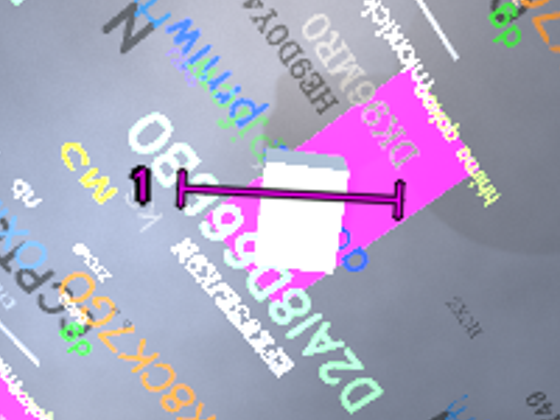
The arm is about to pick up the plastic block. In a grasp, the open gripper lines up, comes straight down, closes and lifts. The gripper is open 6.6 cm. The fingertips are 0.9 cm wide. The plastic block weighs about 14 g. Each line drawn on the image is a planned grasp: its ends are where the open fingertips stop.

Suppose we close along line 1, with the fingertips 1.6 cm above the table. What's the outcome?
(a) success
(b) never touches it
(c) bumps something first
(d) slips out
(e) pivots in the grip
a
